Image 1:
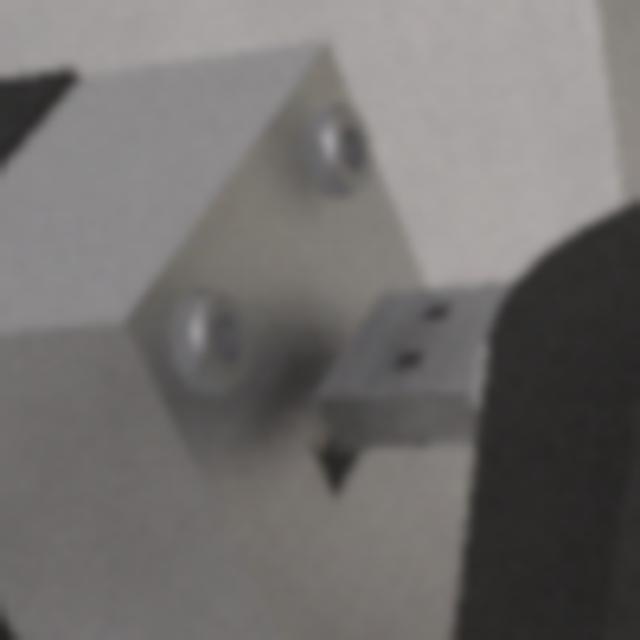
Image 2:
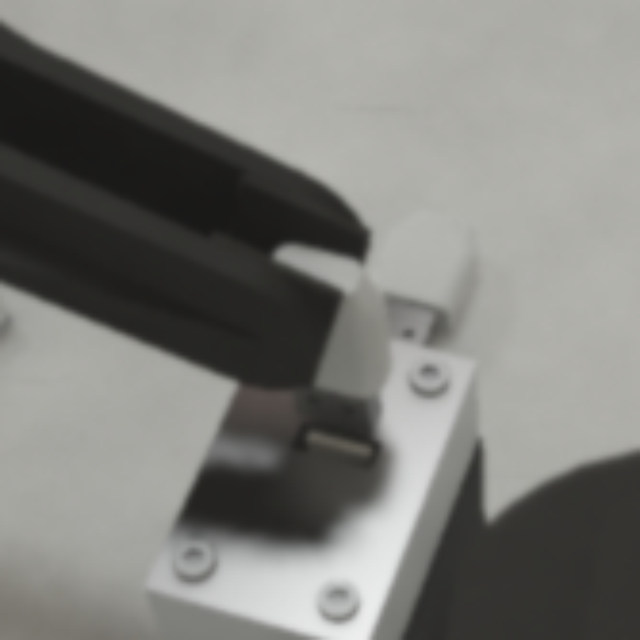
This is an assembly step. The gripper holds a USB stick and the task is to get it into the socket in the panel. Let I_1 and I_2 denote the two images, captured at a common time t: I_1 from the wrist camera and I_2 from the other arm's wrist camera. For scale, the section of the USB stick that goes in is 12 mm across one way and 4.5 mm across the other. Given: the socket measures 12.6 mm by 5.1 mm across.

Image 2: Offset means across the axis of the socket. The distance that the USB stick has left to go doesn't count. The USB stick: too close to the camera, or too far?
Too far
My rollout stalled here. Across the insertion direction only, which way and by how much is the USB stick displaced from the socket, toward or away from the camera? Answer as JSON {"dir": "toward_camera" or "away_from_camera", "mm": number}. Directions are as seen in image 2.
{"dir": "away_from_camera", "mm": 3.9}
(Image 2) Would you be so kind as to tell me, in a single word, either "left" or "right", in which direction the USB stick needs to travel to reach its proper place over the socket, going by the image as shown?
left
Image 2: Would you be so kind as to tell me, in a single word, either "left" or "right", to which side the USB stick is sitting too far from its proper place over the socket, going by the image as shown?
right
